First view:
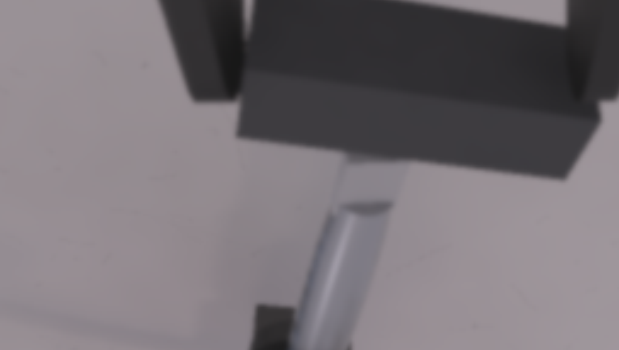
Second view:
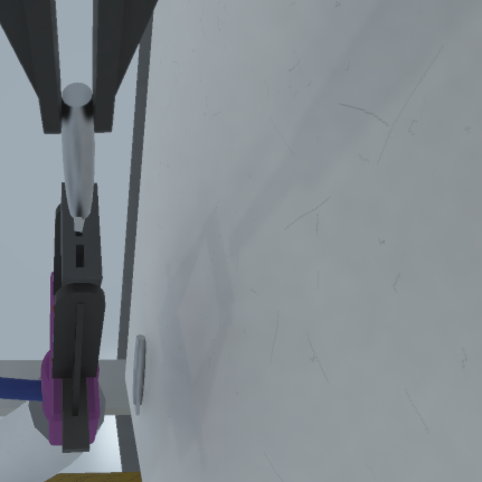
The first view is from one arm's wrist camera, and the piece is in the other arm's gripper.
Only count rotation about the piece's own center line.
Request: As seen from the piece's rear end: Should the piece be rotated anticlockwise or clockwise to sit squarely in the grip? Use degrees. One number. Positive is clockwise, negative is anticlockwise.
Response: -12
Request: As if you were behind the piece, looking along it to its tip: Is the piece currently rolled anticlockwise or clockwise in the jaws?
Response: clockwise
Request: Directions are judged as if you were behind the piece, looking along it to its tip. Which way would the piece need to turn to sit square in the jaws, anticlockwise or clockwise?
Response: anticlockwise
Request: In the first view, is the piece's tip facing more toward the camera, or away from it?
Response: toward
